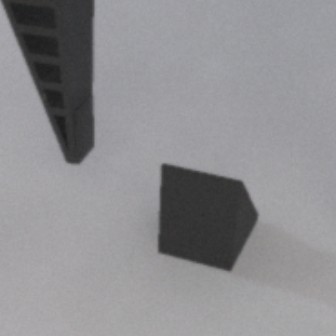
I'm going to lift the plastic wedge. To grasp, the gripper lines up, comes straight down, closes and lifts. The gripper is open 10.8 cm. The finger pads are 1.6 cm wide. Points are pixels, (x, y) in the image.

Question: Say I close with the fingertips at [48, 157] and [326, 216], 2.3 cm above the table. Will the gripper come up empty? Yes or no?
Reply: No
